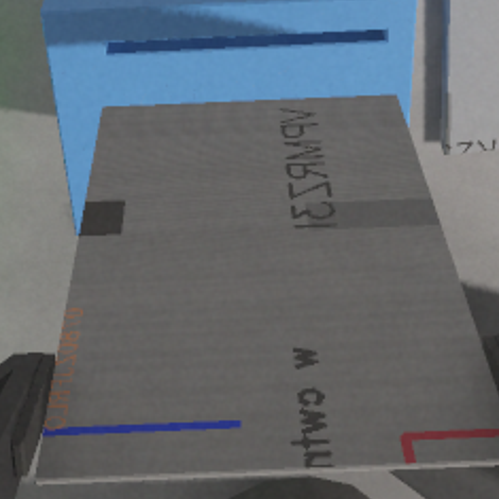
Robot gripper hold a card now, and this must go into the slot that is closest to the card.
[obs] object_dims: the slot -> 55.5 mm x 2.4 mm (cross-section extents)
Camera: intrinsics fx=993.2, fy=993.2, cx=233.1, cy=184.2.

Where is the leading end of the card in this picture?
[249, 102]

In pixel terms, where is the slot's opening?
[245, 42]

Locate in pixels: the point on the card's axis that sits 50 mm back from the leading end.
[262, 271]

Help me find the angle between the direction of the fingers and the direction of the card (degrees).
16 degrees

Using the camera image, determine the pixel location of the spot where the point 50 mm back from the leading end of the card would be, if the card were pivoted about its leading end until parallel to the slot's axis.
[262, 271]

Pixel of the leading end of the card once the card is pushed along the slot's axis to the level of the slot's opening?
[246, 57]

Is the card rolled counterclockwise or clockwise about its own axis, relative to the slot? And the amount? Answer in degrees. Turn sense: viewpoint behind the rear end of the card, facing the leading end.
0 degrees

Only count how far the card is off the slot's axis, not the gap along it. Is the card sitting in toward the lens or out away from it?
out

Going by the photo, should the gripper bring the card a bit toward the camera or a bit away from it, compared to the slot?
A bit toward the camera, 3.2 mm.

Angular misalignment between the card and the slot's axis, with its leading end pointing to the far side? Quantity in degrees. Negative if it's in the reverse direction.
0

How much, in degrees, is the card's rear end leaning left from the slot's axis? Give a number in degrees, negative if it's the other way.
0
